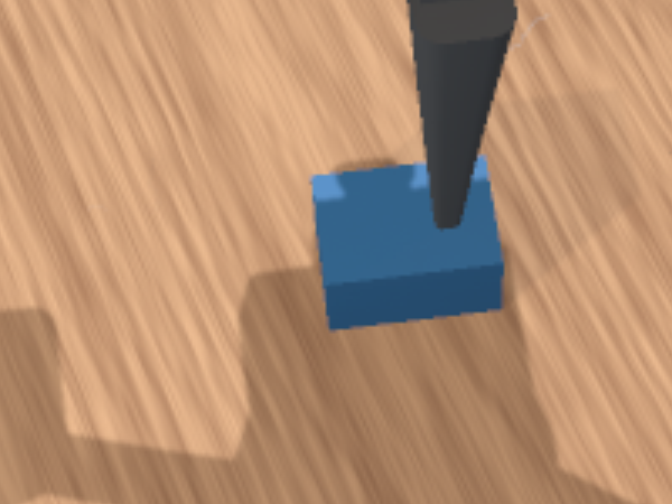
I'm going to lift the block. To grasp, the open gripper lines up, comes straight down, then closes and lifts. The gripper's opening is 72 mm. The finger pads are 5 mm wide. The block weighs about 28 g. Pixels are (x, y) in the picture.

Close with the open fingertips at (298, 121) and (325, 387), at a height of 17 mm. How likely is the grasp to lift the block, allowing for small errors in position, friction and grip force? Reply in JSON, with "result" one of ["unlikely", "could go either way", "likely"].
{"result": "could go either way"}
